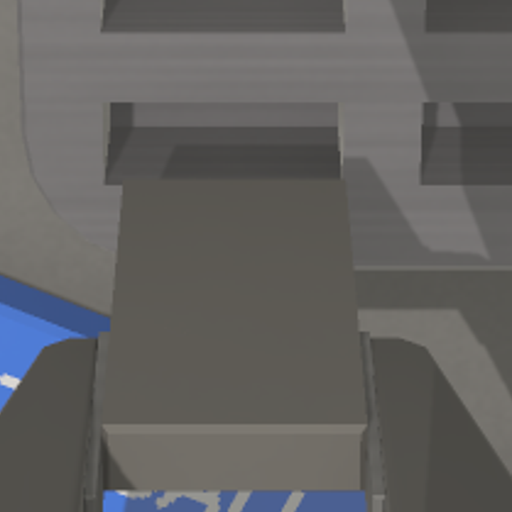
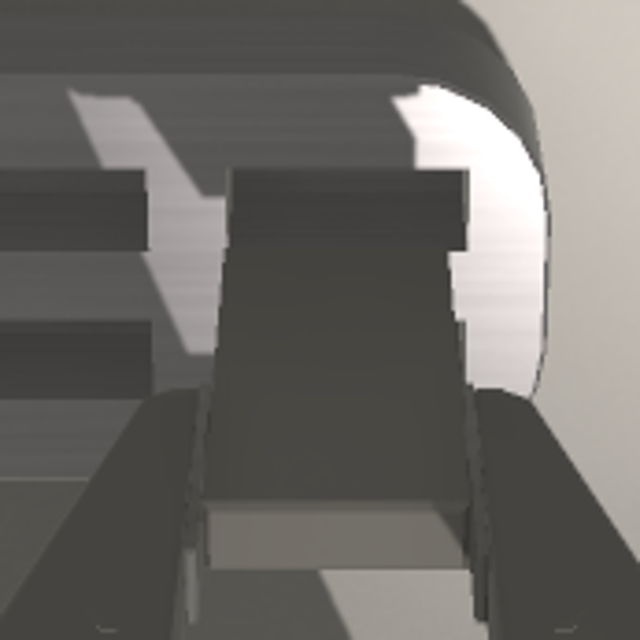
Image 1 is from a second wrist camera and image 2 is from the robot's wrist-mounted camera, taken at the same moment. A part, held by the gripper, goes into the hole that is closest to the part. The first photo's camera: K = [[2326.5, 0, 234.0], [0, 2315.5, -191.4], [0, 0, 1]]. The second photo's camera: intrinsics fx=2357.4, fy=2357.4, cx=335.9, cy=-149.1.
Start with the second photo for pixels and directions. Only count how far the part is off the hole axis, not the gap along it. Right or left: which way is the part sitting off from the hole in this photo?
left
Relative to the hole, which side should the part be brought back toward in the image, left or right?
Right
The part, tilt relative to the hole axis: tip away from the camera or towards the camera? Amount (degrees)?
0 degrees
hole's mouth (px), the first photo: (223, 144)
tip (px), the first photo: (234, 205)
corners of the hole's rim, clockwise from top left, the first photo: (102, 102), (344, 102), (342, 185), (104, 185)
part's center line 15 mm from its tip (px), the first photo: (234, 334)
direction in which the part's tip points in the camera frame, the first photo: [0.00, -0.35, 0.94]
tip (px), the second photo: (336, 275)
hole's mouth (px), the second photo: (347, 210)
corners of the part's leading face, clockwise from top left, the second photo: (224, 245), (448, 245), (447, 304), (225, 304)
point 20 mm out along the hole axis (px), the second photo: (349, 375)
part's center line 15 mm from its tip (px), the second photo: (336, 408)
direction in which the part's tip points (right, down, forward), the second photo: [0.00, -0.35, 0.94]
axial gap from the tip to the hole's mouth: 8 mm
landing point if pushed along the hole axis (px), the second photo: (336, 211)
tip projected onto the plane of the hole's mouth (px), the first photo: (234, 143)
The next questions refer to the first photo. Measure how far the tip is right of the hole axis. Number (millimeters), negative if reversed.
+1
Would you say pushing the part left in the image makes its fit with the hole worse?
No
